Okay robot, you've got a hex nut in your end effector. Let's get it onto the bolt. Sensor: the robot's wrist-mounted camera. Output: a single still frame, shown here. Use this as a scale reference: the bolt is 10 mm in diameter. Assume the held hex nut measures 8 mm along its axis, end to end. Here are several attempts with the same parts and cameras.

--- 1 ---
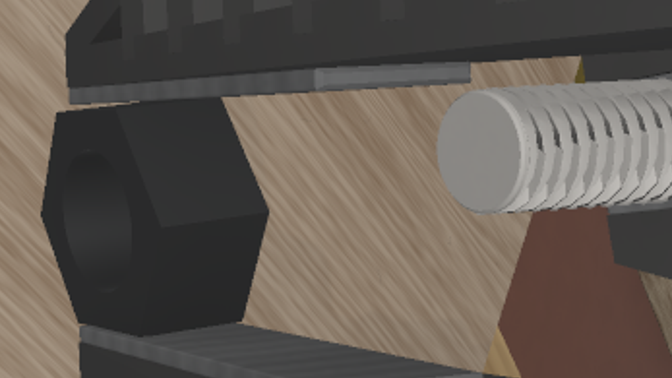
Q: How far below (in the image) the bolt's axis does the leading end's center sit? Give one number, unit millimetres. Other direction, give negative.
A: 2.7
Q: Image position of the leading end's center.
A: [199, 206]
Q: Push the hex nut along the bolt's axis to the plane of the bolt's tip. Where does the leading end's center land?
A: [465, 187]

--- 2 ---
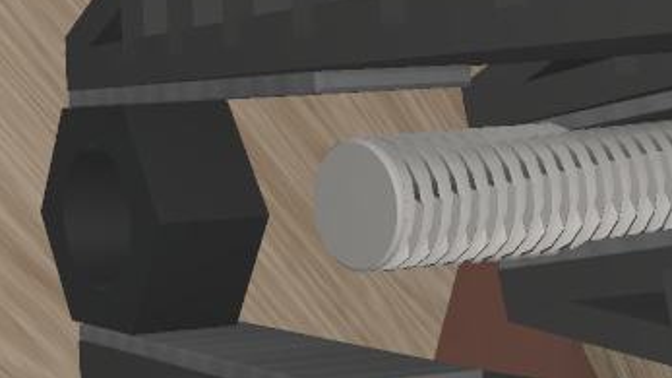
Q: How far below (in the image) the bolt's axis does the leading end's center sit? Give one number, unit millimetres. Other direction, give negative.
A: -0.6
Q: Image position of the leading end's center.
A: [200, 209]
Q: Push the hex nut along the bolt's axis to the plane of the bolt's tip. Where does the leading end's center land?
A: [296, 201]

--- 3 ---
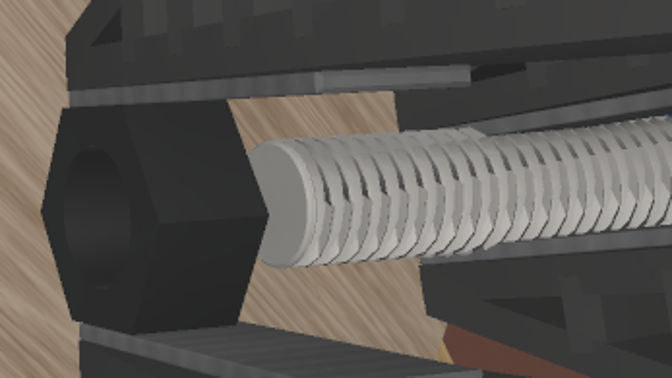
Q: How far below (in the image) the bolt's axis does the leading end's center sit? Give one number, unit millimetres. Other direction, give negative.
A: 0.0
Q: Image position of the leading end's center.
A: [200, 209]
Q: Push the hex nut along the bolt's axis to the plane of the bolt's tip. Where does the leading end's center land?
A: [270, 204]

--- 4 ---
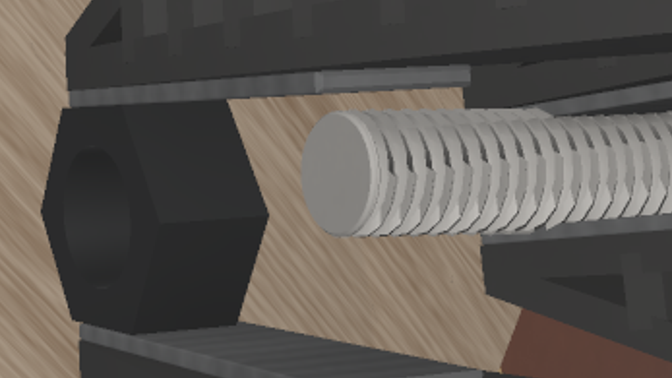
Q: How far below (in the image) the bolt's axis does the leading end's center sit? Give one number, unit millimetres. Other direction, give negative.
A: 2.5
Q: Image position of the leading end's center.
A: [200, 209]
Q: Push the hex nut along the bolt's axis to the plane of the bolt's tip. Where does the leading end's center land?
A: [339, 206]

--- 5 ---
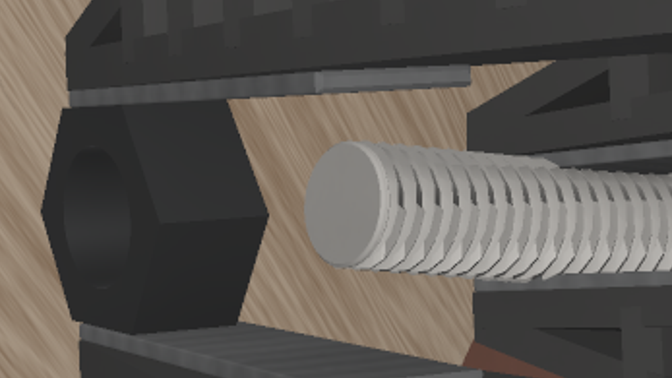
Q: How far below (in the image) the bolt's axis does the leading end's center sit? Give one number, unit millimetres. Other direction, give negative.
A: 1.3
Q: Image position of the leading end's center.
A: [200, 209]
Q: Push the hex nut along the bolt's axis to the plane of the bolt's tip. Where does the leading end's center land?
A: [332, 220]

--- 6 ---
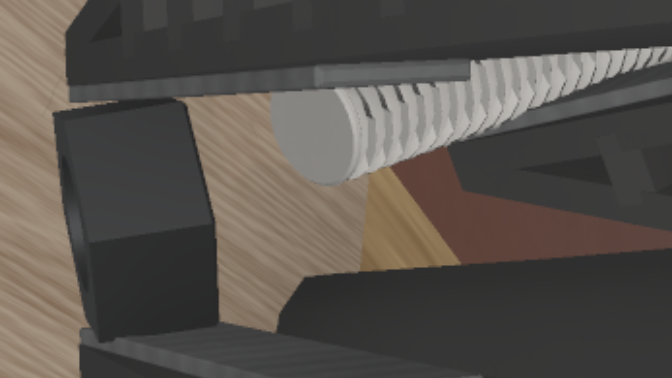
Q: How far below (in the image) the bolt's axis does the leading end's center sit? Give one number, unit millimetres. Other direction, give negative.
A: 2.6
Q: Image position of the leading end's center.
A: [191, 205]
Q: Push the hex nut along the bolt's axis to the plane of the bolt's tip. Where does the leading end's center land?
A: [330, 155]

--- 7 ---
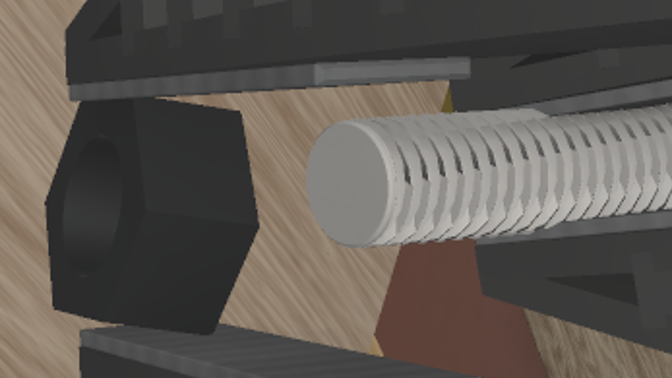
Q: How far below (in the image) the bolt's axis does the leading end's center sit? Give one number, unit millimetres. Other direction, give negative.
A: 1.9
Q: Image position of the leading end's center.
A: [198, 221]
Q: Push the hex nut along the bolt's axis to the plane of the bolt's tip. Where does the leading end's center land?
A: [330, 210]

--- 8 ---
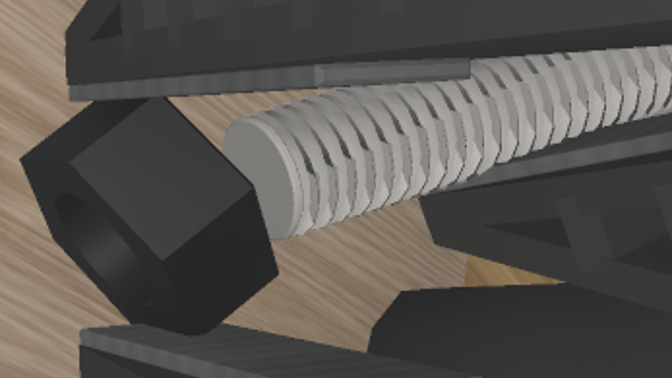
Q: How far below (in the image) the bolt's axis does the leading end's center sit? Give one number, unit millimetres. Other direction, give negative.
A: -1.5
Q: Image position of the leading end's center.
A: [190, 179]
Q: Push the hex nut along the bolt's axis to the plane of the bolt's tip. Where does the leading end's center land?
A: [251, 160]
